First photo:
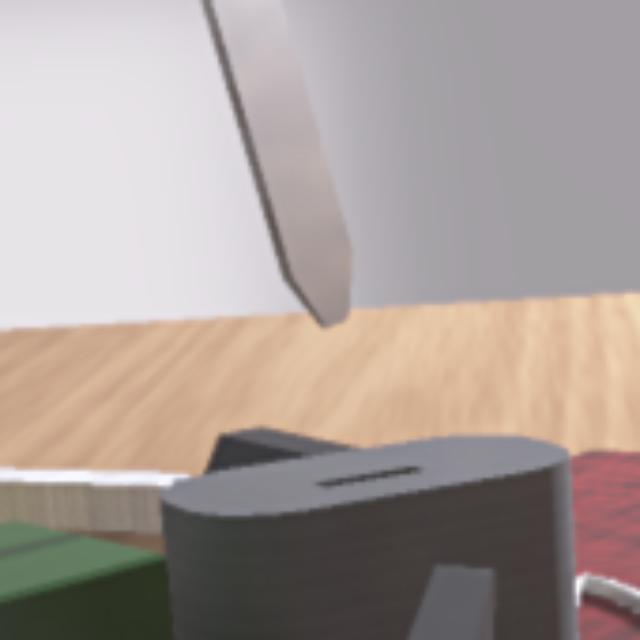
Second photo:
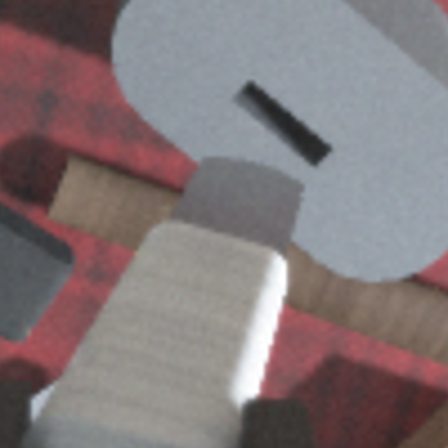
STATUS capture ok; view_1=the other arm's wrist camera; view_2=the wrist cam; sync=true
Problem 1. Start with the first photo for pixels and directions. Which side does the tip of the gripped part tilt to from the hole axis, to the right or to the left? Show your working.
Tip at [335, 324]
30 mm back along its center line: [269, 96]
If it were straight, that would be at [318, 88]
The difference has a component of 49.6 px to the left
At about 7.98 px/mm, that's 49.6 / 7.98 = 6.2 mm
Its tail end leans asin(6.2 / 30) = 12° that way, so its tip points to the right
Answer: Right
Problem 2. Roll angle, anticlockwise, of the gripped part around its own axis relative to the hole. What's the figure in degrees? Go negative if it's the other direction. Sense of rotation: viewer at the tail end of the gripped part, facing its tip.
27
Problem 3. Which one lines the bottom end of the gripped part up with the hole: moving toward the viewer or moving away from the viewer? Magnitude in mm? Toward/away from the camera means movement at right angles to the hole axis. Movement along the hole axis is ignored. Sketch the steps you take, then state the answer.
The first photo: tip at [335, 324], hole at [370, 476]
The second photo: tip at [257, 166], hole at [282, 124]
Let g be the gap along the axis, d the offset away from the first photo's camera, and s the offset to the right in the first photo
s ≈ -3.1 mm
In the first photo it looks 19.8 mm out along the axis: 0.98 g + 0.21 d = 19.8
In the second photo it looks -3.5 mm across the axis (right is positive): 0.94 d + 0.34 s = -3.5
Solving: g = 20.8 mm, d = -2.6 mm
Answer: Away, 2.6 mm
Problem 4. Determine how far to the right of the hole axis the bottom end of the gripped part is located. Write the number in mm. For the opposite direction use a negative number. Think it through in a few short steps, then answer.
Tip at [335, 324], hole at [370, 476]
Gap along the axis ≈ 20.8 mm
Pushed straight in, it lands at [347, 482]
Its miss has a component of 23.9 px to the left
Scale that way ≈ 7.61 px/mm
Offset = 23.9 / 7.61 = 3.1 mm
Answer: -3.1
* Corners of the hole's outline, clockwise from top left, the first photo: [313, 483], [413, 466], [426, 470], [325, 487]
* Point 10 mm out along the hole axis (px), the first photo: [365, 402]
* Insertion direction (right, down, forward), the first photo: [0.06, 0.97, 0.22]
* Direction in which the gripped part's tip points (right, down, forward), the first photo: [0.26, 0.94, 0.22]
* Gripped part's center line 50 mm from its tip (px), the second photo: [222, 249]
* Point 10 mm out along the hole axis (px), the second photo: [284, 150]
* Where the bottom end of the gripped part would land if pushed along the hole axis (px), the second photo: [255, 111]
